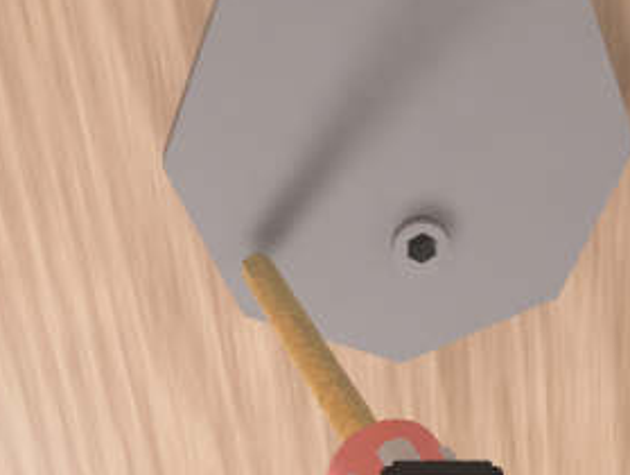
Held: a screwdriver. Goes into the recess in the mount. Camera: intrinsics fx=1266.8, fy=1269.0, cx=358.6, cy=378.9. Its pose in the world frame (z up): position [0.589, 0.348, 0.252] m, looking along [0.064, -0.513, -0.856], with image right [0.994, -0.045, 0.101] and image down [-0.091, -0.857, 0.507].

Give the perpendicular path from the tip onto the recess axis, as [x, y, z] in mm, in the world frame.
[34.7, 0.6, 0.0]

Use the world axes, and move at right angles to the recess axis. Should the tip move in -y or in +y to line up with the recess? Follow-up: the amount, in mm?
+y, 0.6 mm

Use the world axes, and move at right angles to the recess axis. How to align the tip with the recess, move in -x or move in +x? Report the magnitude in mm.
+x, 34.7 mm

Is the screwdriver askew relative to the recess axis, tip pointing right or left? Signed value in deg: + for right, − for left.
-12

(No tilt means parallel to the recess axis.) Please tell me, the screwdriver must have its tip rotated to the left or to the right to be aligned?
To the right.

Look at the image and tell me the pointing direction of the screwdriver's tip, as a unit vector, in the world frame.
[-0.22, -0.01, -0.98]

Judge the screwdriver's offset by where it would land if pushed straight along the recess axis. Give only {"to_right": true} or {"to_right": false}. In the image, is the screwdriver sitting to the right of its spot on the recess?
{"to_right": false}

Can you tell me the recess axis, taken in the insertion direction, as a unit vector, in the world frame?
[0.00, 0.00, -1.00]
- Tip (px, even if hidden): (255, 266)
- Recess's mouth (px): (421, 248)
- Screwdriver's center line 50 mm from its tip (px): (326, 379)
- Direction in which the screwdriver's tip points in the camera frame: [-0.31, -0.46, 0.83]
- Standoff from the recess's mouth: 0.7 mm
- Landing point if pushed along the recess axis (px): (255, 265)
